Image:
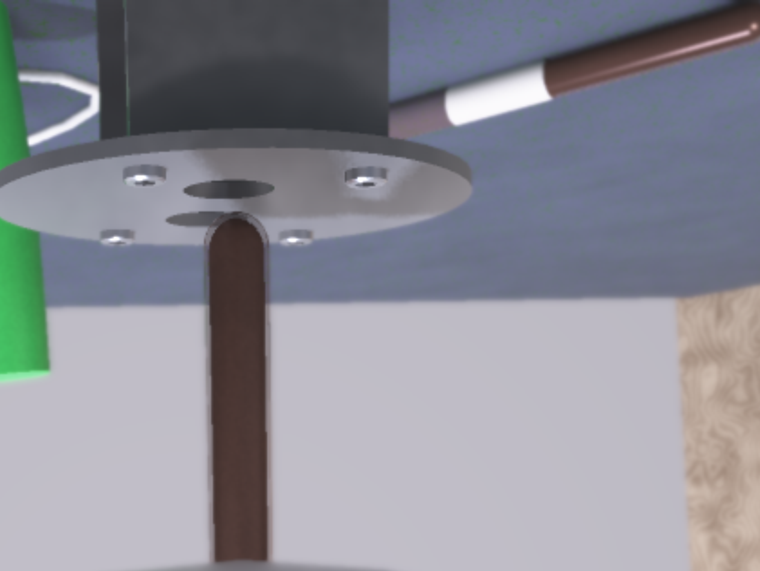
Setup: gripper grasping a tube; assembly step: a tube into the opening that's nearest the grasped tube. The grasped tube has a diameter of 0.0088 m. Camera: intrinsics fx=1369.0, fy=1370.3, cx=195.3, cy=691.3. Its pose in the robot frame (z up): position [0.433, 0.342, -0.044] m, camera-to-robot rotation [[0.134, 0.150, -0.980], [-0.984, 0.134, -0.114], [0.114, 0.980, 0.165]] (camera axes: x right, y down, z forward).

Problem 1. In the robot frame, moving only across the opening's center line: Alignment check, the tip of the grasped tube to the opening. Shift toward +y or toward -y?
+y
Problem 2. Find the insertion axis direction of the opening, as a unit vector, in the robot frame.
[0.00, -0.09, -1.00]
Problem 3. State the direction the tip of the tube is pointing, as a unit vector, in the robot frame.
[0.00, -0.09, -1.00]
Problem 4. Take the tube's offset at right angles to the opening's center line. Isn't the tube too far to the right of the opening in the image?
Yes
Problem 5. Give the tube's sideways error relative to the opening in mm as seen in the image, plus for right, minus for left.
+0.9 mm
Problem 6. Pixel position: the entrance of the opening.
[228, 189]
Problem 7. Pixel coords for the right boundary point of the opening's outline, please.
[274, 188]
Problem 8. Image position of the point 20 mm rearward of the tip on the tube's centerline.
[238, 366]
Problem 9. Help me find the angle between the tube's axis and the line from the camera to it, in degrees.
80
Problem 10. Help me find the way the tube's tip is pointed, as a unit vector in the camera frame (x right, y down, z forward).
[-0.02, -0.99, -0.15]
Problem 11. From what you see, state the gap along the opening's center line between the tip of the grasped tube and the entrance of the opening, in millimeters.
2.6
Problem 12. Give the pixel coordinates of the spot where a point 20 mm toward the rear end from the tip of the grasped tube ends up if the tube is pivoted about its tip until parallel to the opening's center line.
[238, 366]
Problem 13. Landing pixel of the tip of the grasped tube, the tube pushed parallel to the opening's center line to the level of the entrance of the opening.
[235, 191]
